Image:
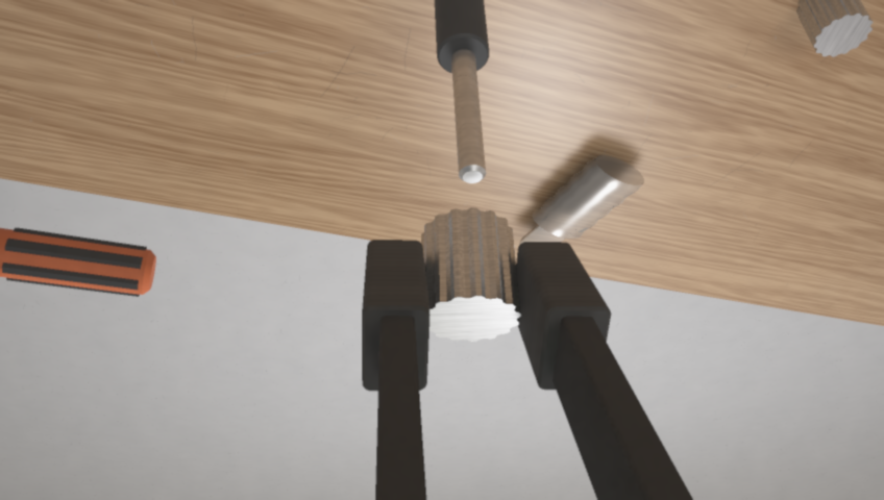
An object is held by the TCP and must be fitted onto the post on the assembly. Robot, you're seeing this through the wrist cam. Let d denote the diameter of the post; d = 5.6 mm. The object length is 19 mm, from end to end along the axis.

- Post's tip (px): [472, 177]
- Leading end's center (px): [467, 234]
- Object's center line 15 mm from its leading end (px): [470, 300]
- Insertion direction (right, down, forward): [-0.04, -0.84, 0.54]
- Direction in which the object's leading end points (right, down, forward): [-0.02, -0.84, 0.54]
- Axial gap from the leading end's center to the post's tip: 10.9 mm
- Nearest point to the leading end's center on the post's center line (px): [475, 220]
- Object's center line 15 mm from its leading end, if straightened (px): [471, 300]
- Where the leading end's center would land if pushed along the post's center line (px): [464, 191]
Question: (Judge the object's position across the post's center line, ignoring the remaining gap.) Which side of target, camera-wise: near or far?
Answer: Far.
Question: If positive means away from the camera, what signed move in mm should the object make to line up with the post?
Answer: -4.6 mm
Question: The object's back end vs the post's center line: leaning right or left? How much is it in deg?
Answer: Left, 1 degree
